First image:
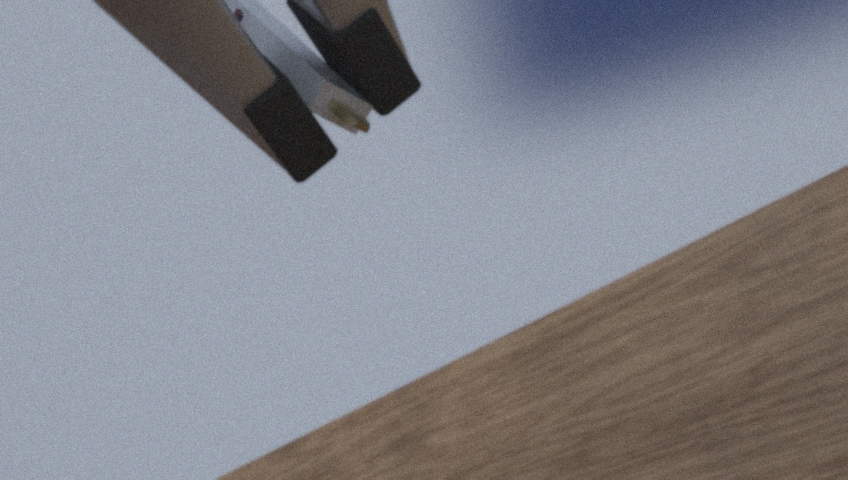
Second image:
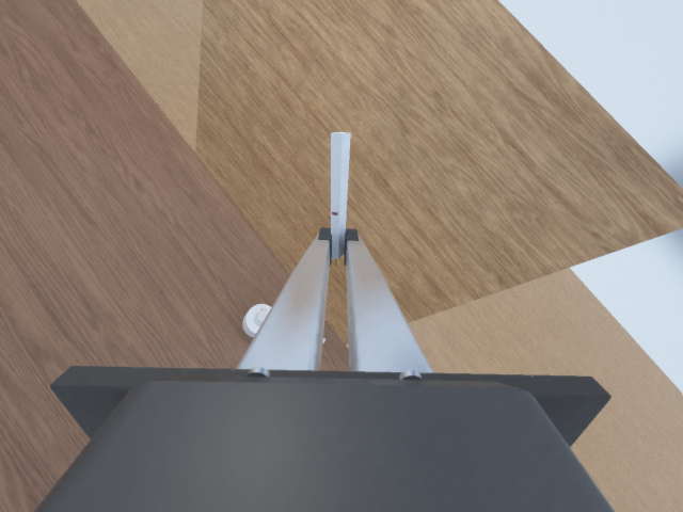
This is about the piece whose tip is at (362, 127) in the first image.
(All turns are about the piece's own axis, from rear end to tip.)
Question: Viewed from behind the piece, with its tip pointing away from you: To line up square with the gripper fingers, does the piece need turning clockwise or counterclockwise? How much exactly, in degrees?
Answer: 23° counterclockwise
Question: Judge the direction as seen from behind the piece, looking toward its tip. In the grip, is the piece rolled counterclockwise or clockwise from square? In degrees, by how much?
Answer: 23° clockwise
